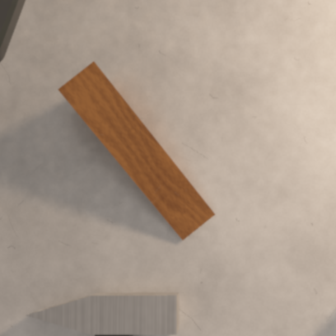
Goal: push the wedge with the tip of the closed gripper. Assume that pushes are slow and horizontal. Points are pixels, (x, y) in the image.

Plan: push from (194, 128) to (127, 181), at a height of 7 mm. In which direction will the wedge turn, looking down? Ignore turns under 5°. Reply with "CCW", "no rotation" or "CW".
CW
